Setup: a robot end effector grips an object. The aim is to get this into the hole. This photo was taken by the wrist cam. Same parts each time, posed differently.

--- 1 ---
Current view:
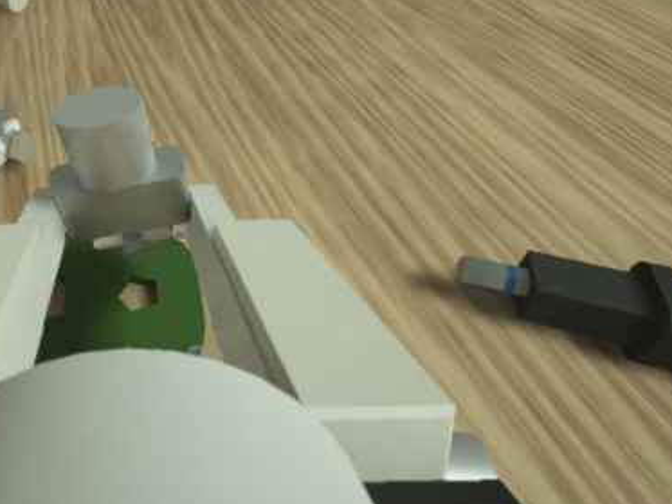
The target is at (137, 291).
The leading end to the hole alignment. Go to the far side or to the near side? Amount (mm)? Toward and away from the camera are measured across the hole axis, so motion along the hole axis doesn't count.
Near side, 3 mm
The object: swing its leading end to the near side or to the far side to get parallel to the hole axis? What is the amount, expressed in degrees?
Near side, 11°

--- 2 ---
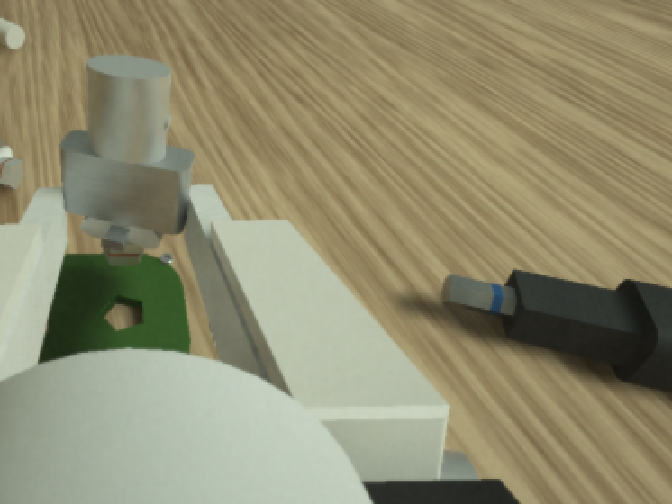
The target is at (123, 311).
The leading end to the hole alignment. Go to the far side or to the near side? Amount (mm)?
Near side, 2 mm
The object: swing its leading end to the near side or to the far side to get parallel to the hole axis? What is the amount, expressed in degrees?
0°

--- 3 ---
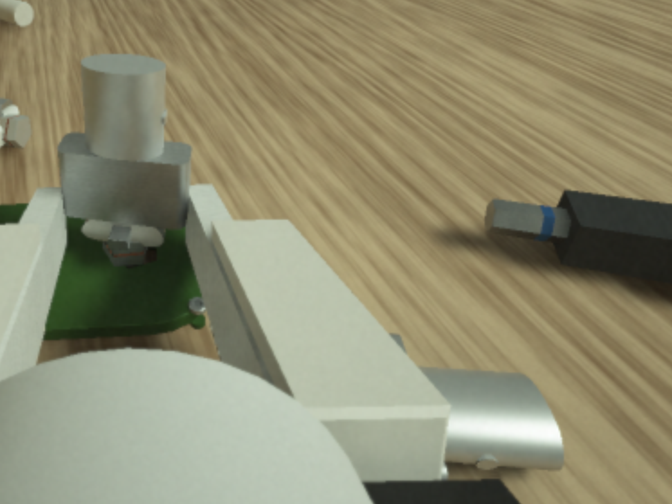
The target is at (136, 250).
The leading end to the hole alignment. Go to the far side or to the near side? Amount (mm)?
Far side, 1 mm
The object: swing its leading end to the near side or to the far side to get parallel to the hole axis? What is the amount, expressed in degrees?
0°

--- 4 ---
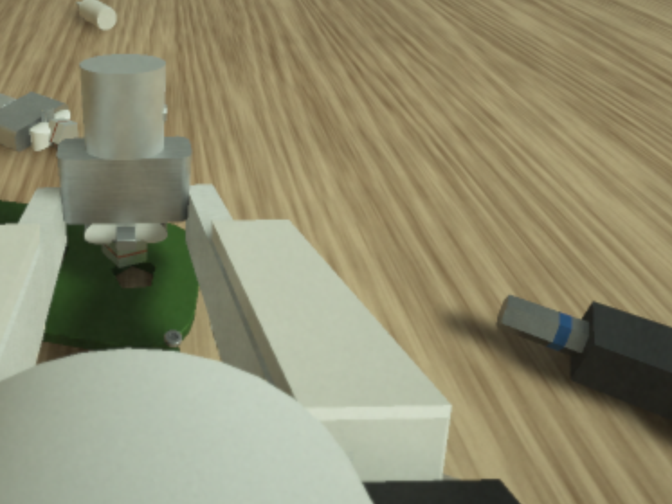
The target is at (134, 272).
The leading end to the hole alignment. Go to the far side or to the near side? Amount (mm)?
Far side, 4 mm
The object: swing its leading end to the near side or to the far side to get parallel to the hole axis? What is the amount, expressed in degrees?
0°

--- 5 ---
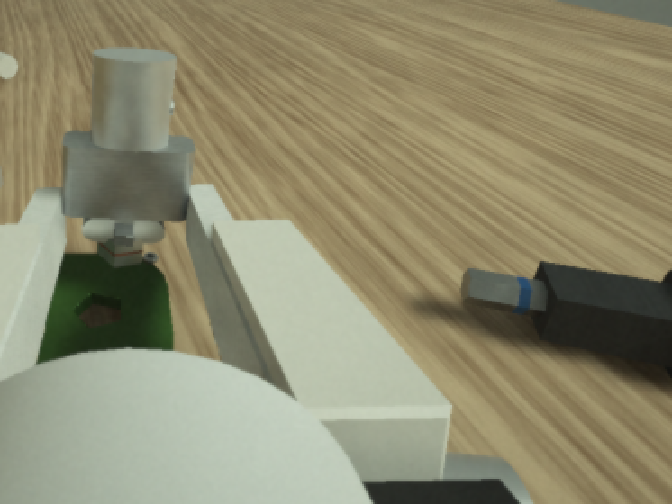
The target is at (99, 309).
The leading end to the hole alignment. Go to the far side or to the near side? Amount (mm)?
Near side, 14 mm

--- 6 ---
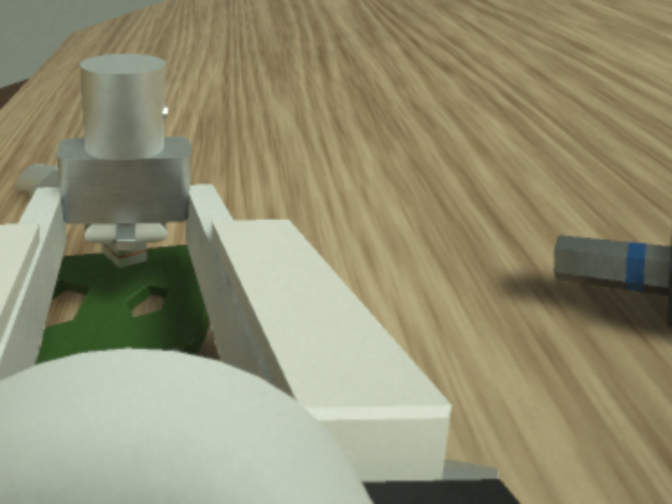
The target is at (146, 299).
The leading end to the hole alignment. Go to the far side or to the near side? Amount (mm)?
Near side, 2 mm
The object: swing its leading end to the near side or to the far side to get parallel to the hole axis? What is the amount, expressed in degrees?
Near side, 14°

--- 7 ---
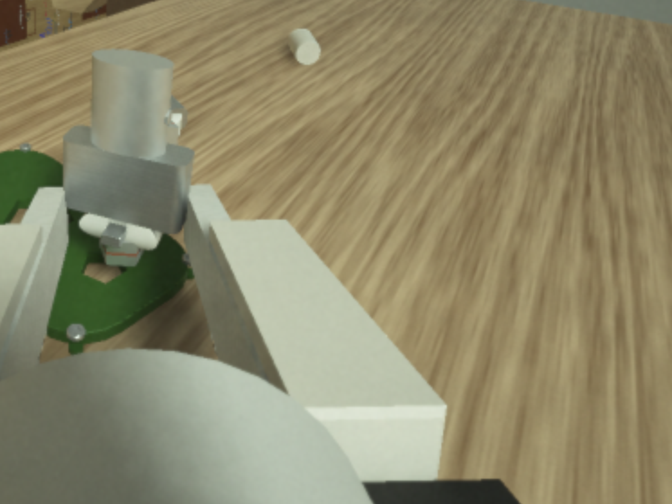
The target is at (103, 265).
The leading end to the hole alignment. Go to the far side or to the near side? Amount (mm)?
Far side, 3 mm
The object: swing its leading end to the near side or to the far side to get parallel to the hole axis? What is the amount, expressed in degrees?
0°

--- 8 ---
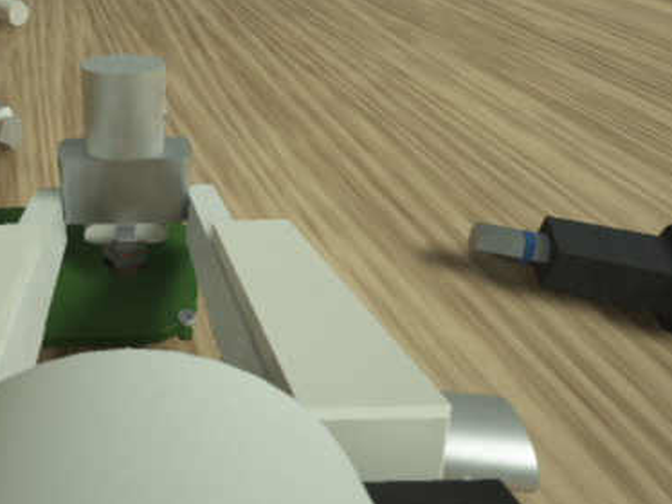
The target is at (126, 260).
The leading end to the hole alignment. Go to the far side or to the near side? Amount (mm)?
0 mm
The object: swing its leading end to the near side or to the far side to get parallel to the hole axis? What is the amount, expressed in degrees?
0°
